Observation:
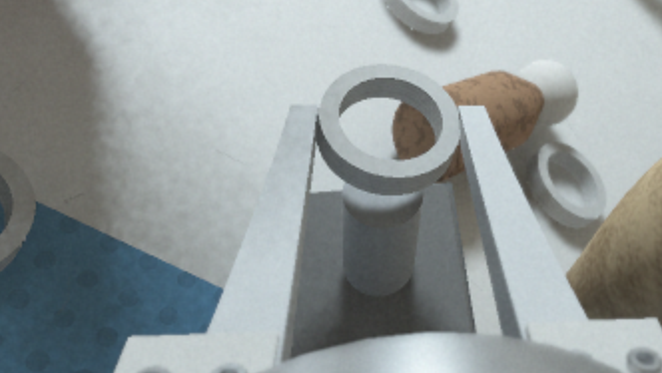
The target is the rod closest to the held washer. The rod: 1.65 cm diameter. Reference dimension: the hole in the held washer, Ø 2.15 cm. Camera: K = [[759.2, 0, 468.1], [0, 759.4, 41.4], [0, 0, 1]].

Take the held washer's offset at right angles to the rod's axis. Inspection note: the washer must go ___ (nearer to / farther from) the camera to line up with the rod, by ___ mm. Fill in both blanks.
Nearer to, 11.1 mm
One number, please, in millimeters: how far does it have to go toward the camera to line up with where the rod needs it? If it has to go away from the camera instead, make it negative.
+11.1 mm
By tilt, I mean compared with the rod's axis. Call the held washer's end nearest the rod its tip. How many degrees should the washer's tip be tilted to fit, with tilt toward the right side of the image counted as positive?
7.1°
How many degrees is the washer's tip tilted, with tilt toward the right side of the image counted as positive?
-7.1°
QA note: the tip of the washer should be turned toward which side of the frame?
Right
